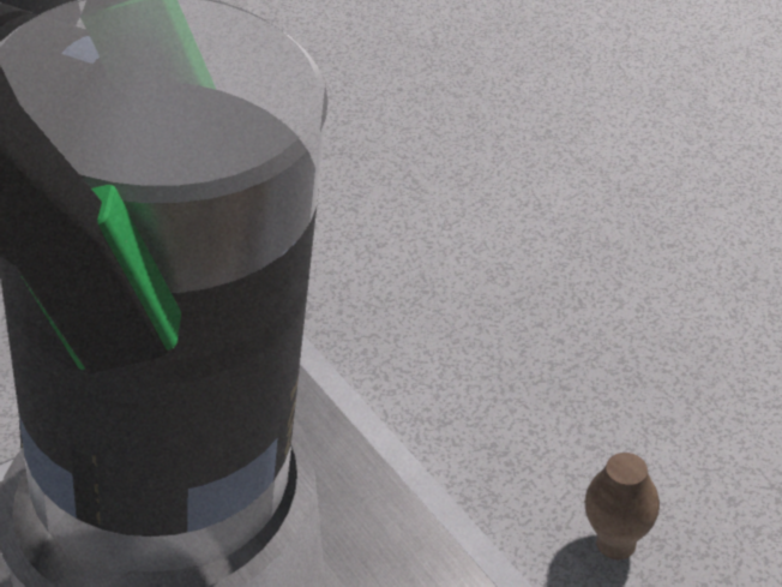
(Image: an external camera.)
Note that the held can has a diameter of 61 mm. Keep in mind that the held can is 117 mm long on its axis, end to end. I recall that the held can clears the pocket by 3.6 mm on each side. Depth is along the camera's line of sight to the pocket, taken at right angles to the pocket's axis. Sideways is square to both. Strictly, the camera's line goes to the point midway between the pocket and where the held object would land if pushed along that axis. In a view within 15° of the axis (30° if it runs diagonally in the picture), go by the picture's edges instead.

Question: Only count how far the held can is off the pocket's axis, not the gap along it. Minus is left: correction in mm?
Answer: -1.7 mm
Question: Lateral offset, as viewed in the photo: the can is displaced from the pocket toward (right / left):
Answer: Right
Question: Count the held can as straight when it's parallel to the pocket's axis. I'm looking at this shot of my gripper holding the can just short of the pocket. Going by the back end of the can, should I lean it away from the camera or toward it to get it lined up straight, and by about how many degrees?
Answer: Away from the camera, 7°
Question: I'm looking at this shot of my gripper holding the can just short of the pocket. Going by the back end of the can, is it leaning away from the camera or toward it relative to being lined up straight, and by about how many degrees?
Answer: Toward the camera, 7°
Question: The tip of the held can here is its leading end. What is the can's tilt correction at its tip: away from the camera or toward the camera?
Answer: The tip needs 7° toward the camera.
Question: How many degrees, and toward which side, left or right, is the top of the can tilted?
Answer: 7 degrees, right
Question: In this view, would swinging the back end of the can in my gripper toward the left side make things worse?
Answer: No
